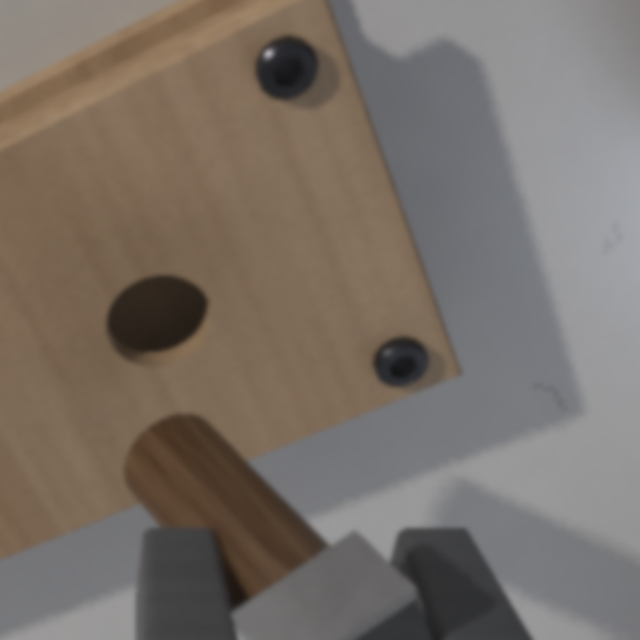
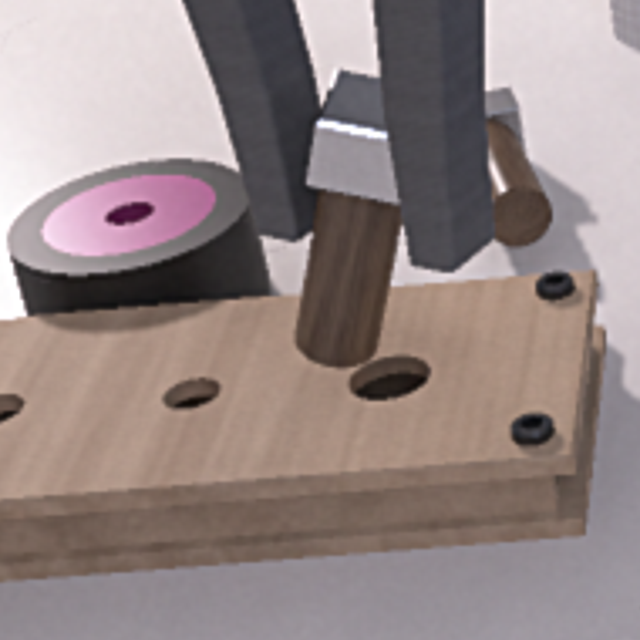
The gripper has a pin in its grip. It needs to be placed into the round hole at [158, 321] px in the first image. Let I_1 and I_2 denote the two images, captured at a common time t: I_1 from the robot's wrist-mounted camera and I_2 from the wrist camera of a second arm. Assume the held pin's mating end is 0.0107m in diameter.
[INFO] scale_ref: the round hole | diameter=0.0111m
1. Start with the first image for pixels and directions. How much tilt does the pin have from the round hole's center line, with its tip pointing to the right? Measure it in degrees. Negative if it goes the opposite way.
-20
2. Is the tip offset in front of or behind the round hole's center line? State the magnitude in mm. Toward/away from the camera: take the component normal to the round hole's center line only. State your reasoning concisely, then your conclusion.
The first image: tip at [170, 458], round hole at [158, 321]
The second image: tip at [336, 341], round hole at [389, 377]
Let g be the gap along the axis, d the offset away from the first image's camera, and s the offset to the right in the first image
s ≈ -1.8 mm
In the first image it looks 13.9 mm out along the axis: 0.53 g + 0.85 d + 0.01 s = 13.9
In the second image it looks 6.0 mm out along the axis: 0.86 g - 0.46 d - 0.23 s = 6.0
Solving: g = 11.4 mm, d = 9.2 mm
Answer: behind, 9.2 mm
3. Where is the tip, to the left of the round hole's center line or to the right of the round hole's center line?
left
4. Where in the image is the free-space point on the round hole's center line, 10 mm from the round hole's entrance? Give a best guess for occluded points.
[170, 374]
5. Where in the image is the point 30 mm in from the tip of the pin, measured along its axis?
[329, 633]
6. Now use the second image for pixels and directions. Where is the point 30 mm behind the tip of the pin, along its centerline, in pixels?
[371, 149]
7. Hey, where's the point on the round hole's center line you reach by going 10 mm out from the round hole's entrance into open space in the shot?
[377, 313]
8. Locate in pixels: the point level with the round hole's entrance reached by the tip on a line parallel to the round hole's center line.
[351, 415]
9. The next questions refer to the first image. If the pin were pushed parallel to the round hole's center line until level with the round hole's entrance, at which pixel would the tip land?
[157, 396]
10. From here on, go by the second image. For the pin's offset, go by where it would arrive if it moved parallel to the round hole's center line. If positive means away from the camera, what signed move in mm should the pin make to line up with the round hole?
+7.4 mm
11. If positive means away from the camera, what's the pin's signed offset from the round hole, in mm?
-7.4 mm
